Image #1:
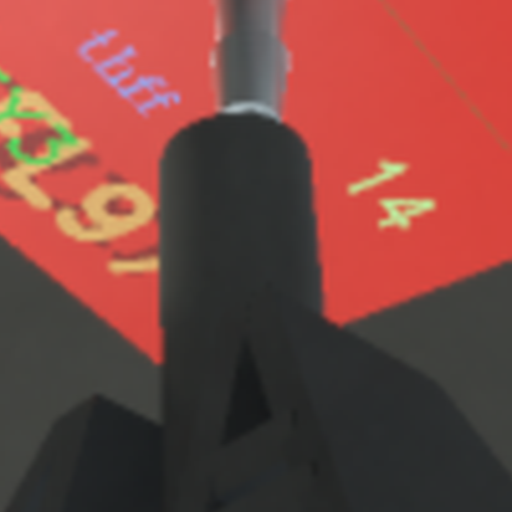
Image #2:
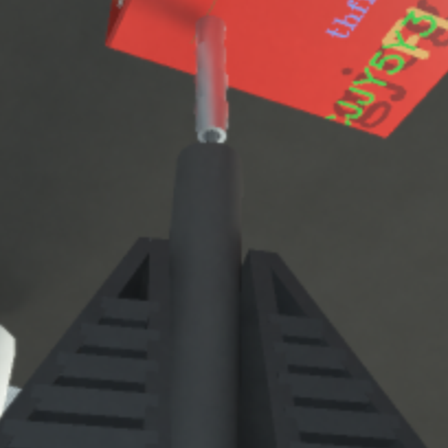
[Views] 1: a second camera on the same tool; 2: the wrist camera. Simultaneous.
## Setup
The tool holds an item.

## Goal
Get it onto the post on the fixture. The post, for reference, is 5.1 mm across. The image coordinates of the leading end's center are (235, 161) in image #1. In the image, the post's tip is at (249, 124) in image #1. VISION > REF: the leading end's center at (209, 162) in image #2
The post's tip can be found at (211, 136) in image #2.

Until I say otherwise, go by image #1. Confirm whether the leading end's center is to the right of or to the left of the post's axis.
left

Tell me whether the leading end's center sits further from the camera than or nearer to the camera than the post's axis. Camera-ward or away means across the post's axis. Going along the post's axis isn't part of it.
nearer

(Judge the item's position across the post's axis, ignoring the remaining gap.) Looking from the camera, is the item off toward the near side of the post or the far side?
Near side
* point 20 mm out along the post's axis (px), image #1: (246, 407)
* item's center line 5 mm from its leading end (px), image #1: (238, 225)
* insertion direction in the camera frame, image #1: [0.01, -0.68, 0.73]
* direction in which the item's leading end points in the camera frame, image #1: [-0.04, -0.66, 0.75]
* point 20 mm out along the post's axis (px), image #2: (213, 260)
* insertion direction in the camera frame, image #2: [0.00, -0.70, 0.72]
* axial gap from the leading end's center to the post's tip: 3.8 mm
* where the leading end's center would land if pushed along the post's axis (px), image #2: (209, 141)
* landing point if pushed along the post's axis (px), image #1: (235, 114)

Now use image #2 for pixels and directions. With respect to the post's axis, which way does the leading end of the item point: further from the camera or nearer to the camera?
further
